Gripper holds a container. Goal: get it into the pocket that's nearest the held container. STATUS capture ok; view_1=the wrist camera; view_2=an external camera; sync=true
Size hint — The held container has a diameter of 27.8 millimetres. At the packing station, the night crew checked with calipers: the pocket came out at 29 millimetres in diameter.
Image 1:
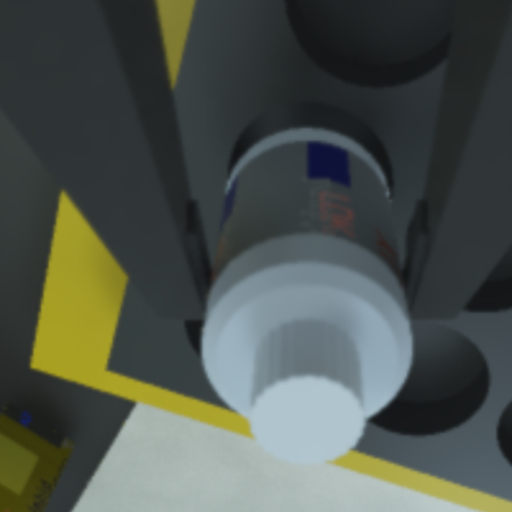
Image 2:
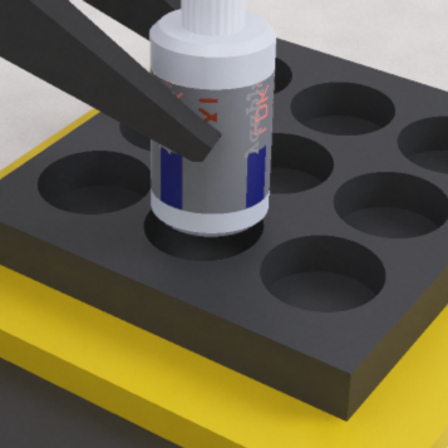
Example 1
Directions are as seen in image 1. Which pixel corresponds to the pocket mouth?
(310, 182)
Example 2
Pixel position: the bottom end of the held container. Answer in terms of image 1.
(307, 201)
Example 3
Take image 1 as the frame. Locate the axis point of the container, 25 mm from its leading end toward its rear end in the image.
(307, 277)
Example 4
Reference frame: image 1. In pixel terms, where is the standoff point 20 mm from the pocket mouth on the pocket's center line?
(295, 238)
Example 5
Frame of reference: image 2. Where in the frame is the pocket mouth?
(203, 224)
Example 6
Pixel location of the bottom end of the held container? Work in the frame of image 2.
(209, 211)
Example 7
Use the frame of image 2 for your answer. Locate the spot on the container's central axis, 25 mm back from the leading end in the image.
(211, 115)
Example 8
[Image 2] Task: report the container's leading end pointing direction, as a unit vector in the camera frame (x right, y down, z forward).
[-0.03, 0.84, 0.54]
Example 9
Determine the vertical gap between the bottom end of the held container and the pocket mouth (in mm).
4.1
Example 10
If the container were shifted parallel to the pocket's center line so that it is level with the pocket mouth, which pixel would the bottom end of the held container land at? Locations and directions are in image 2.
(209, 225)
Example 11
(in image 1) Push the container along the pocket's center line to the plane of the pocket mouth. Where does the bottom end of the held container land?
(309, 190)
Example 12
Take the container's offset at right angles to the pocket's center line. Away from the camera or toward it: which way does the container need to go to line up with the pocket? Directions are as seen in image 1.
toward
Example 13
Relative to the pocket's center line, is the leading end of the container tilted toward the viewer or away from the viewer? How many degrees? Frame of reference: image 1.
2.0 degrees away
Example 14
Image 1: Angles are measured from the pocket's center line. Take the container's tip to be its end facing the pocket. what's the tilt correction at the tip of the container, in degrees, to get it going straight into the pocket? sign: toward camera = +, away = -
+2.0°
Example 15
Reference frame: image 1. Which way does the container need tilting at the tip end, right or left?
Right
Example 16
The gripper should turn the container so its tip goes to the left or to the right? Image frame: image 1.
So the tip goes to the right.
